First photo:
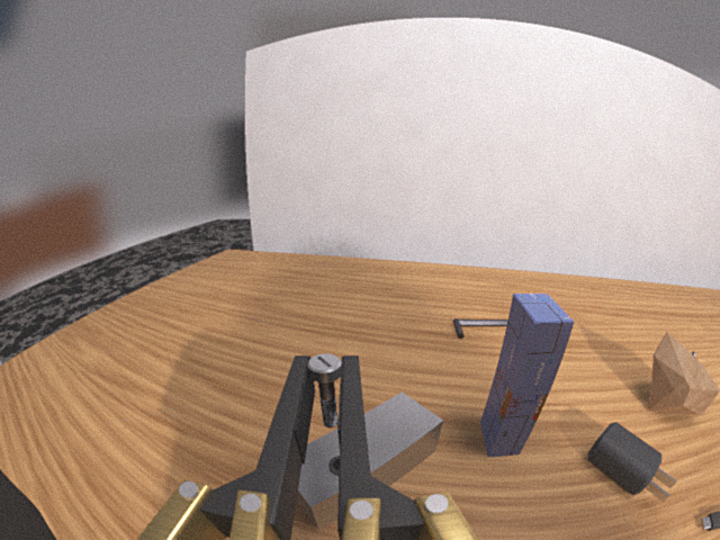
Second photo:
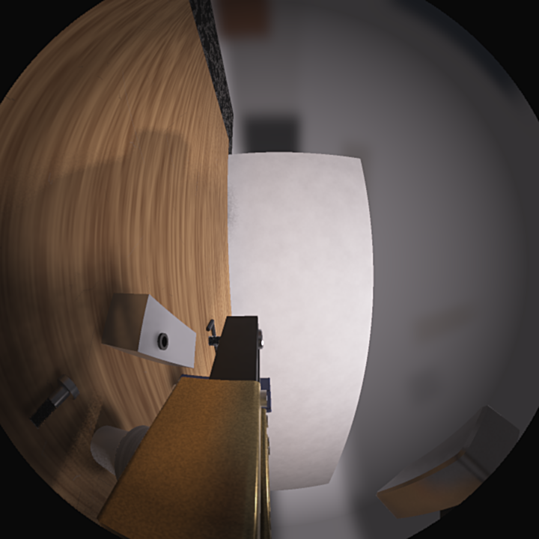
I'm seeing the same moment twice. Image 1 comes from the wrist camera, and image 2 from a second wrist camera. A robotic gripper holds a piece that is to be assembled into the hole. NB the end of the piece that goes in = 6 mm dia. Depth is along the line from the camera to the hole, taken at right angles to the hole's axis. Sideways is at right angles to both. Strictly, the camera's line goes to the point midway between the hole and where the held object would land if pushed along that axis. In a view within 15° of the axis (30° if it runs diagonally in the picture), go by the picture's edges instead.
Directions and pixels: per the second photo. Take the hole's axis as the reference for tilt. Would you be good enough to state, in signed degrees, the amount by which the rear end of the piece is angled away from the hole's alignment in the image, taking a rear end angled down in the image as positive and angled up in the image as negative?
-2.3°
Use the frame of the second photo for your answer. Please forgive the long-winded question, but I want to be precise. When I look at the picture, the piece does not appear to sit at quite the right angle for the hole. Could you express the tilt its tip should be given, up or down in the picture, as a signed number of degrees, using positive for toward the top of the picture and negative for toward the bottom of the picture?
+2.3°
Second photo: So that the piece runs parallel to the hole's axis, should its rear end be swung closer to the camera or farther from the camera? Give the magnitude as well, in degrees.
closer, 2.3 deg
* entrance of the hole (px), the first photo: [340, 464]
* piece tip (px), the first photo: [330, 423]
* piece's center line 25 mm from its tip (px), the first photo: [325, 372]
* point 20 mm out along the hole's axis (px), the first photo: [337, 438]
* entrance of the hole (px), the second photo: [164, 341]
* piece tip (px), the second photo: [209, 340]
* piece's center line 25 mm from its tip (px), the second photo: [254, 339]
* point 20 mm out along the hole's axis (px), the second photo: [194, 344]
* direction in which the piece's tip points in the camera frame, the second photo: [-1.00, 0.06, -0.06]
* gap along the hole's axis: 28.7 mm
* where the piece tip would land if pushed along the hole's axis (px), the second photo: [164, 337]
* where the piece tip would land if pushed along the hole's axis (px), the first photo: [335, 462]
